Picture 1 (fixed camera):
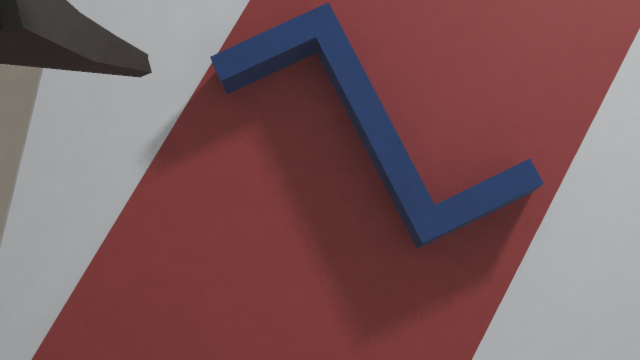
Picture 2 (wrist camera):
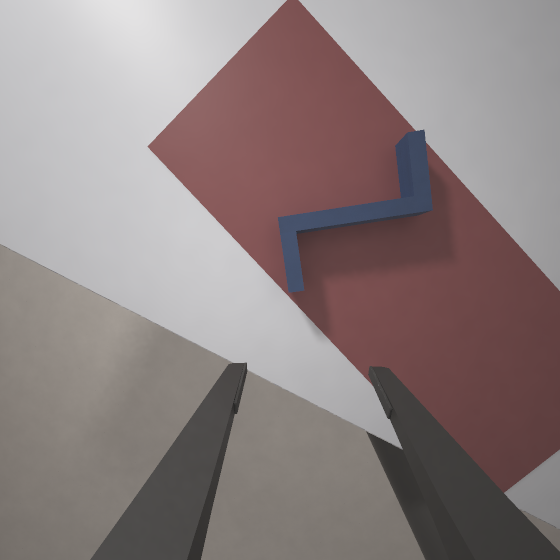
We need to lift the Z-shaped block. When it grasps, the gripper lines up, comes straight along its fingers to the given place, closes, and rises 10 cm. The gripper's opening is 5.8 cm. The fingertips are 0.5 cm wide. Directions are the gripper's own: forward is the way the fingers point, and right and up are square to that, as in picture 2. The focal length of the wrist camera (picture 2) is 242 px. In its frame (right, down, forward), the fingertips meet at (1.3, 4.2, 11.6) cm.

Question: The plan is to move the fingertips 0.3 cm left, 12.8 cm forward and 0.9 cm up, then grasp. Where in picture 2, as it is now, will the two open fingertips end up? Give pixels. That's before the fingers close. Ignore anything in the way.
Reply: (265, 271) and (325, 272)

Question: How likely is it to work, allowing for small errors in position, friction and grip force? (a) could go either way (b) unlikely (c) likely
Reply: a
